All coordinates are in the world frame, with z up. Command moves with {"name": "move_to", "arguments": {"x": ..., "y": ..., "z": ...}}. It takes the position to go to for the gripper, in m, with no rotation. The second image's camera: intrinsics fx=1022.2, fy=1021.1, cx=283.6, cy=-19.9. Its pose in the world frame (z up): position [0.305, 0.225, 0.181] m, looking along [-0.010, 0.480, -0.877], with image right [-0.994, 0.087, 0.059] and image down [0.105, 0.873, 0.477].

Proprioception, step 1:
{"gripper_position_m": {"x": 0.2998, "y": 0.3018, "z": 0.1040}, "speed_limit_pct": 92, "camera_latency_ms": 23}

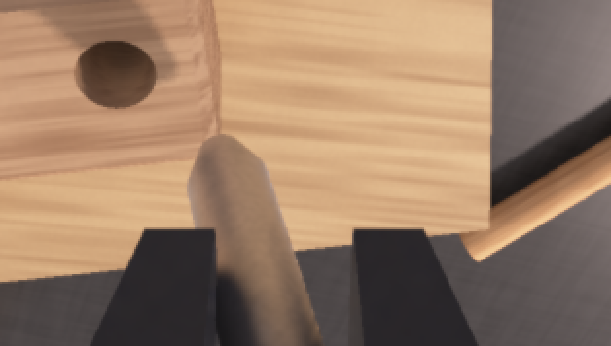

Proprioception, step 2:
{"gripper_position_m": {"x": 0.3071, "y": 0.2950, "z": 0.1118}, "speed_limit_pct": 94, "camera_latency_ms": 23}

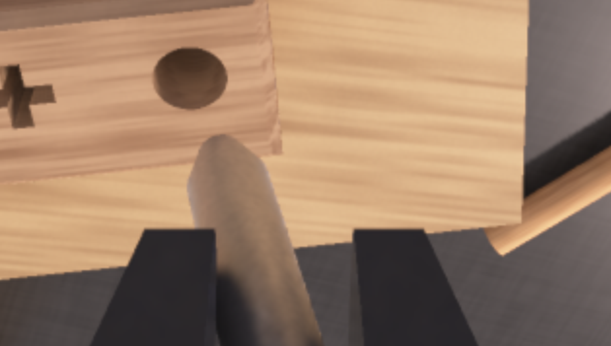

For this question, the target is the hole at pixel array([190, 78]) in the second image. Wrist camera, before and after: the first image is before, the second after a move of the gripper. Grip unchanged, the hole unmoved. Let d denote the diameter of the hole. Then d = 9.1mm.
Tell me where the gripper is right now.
{"x": 0.3071, "y": 0.2950, "z": 0.1118}

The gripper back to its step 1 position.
{"name": "move_to", "arguments": {"x": 0.2998, "y": 0.3018, "z": 0.1040}}

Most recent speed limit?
94%

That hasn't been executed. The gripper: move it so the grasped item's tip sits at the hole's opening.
{"name": "move_to", "arguments": {"x": 0.3107, "y": 0.2947, "z": 0.0973}}
